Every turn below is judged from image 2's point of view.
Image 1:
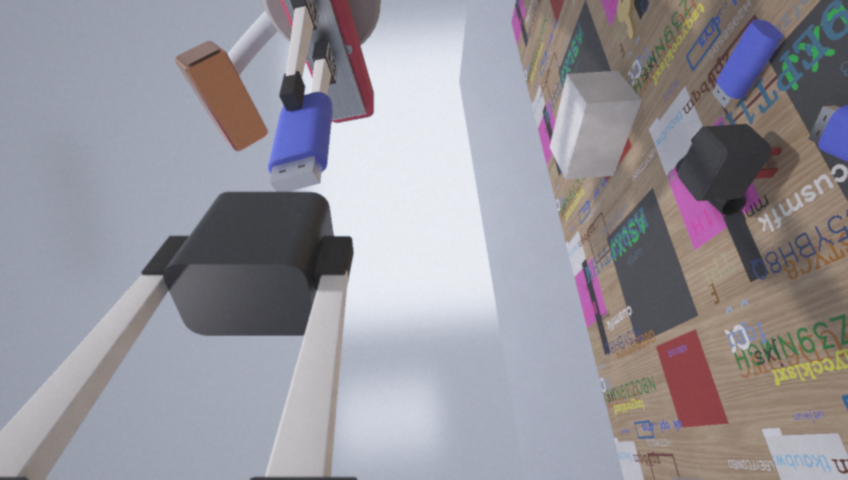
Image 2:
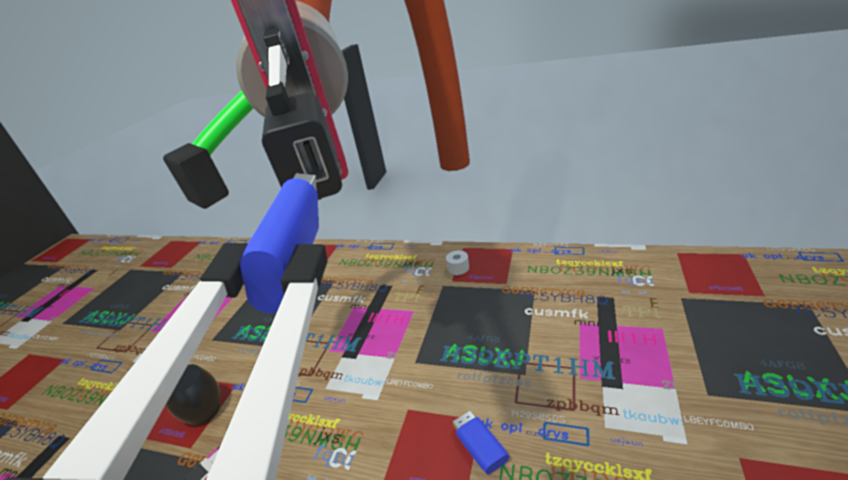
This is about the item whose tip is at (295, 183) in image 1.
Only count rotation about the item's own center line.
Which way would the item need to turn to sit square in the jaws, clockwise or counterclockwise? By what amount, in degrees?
Counterclockwise, 5°
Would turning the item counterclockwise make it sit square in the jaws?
Yes
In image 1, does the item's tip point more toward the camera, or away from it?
Toward
